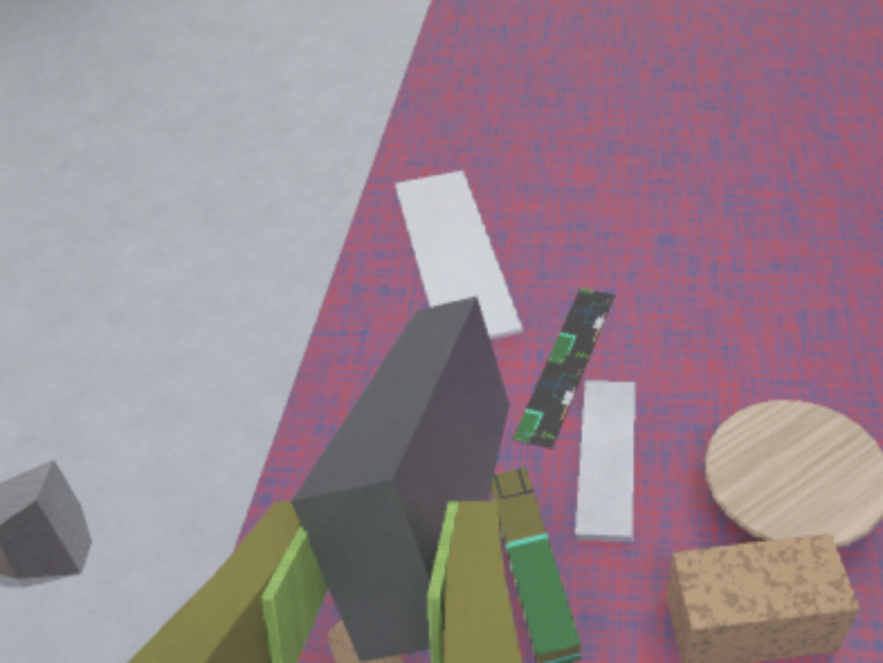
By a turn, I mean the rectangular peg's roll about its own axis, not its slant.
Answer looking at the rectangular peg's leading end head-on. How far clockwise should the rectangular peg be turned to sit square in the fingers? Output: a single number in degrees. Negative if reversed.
-15
